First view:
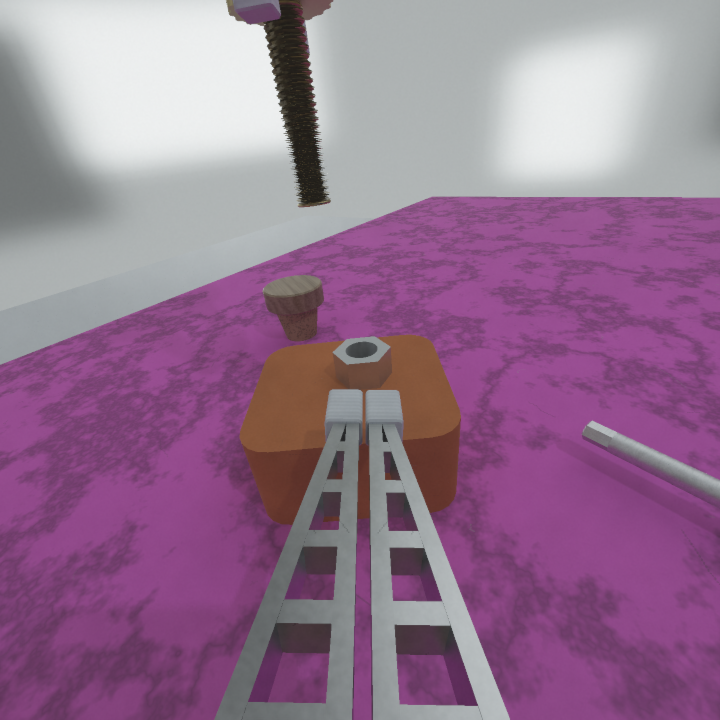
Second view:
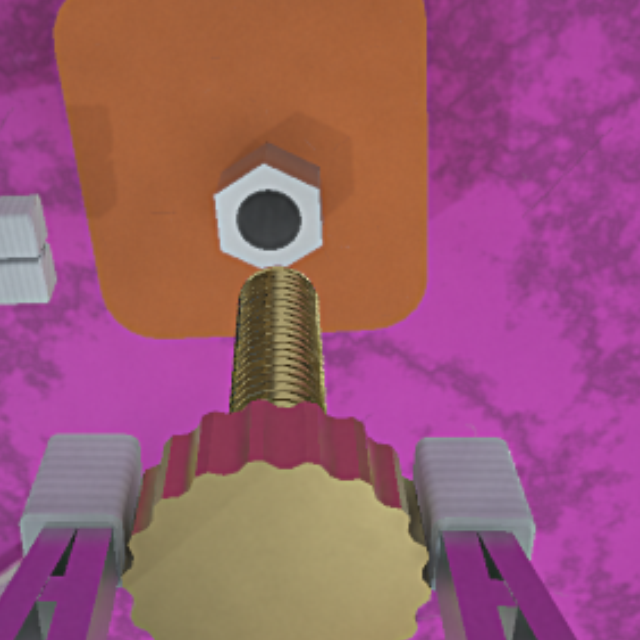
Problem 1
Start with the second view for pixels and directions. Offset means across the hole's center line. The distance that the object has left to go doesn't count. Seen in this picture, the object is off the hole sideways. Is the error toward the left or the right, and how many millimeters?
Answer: Toward the right, 3 mm
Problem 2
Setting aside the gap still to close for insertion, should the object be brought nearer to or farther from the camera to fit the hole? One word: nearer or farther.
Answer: farther
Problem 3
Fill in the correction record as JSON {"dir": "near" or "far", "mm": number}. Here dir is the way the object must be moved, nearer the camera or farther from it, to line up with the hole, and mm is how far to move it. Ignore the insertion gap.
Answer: {"dir": "far", "mm": 12}
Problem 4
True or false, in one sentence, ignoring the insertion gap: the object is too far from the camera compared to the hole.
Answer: False, it is not too far from the camera.
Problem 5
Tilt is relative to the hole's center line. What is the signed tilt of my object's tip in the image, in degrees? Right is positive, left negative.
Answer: -3°
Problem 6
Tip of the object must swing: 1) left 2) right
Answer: 2
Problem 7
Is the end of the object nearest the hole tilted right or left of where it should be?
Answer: left
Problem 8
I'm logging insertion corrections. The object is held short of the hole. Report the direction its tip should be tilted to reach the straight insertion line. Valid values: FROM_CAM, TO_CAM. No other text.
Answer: TO_CAM
